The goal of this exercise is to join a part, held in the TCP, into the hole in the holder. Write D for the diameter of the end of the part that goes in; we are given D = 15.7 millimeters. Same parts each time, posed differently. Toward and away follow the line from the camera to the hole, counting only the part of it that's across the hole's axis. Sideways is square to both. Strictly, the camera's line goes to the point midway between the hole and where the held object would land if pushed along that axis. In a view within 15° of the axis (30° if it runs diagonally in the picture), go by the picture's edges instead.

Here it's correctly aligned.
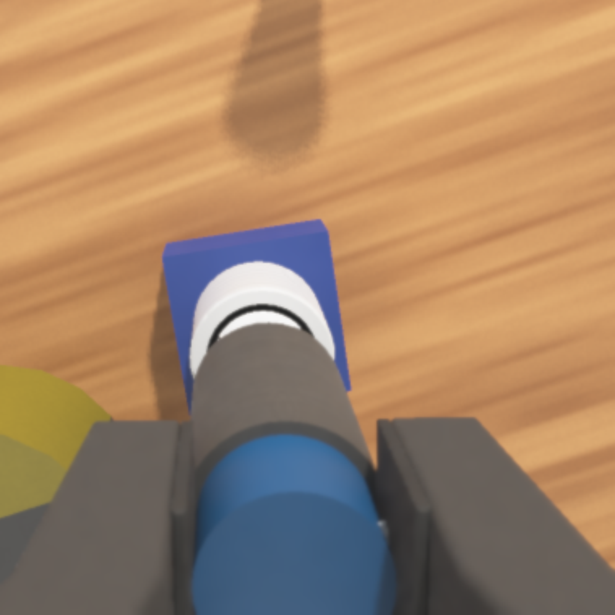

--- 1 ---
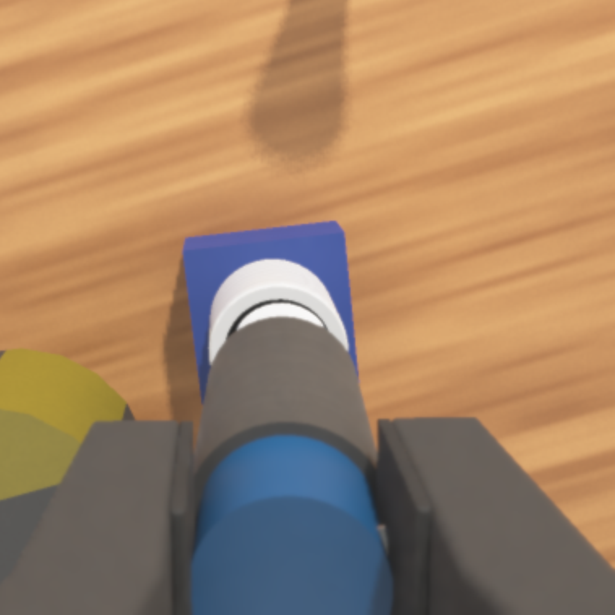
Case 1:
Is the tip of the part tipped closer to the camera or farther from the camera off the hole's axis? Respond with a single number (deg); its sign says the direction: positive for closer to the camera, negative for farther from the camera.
1

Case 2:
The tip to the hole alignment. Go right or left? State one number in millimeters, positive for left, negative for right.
0.5

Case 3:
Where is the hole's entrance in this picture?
(278, 351)

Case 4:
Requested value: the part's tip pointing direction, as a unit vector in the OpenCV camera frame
[0.06, -0.19, 0.98]

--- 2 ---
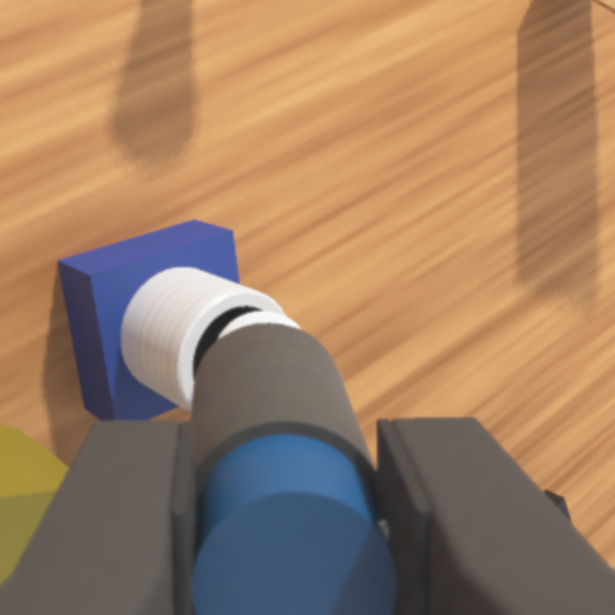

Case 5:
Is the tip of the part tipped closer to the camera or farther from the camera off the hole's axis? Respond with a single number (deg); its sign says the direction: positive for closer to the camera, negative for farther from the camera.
-31

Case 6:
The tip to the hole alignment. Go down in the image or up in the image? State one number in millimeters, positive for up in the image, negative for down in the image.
-1.6

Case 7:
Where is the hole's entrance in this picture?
(238, 358)

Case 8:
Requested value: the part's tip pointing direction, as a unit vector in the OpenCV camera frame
[0.01, -0.16, 0.99]
